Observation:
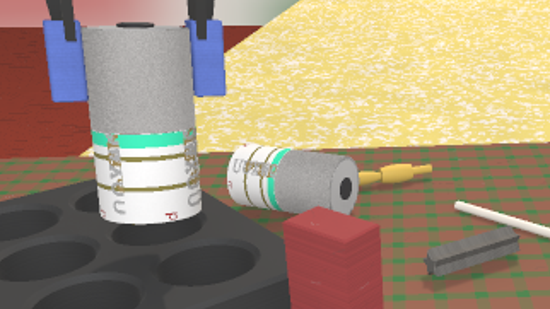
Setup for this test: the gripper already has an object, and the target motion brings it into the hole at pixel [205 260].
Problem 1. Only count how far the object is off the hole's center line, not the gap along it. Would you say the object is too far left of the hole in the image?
Yes

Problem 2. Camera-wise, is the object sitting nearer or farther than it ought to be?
farther

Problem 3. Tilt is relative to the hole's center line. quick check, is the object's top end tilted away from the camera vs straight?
yes

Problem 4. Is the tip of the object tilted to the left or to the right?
The tip is tilted to the left.
